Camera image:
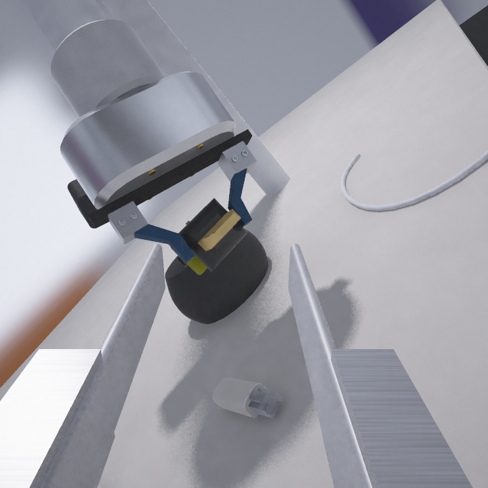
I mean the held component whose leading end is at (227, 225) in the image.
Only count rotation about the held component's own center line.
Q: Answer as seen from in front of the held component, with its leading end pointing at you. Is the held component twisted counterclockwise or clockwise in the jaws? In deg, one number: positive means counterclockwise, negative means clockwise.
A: 14
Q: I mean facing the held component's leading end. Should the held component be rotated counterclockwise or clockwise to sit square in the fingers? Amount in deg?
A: clockwise, 14°
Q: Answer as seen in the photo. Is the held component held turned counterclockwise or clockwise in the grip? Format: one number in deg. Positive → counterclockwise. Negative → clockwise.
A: 14
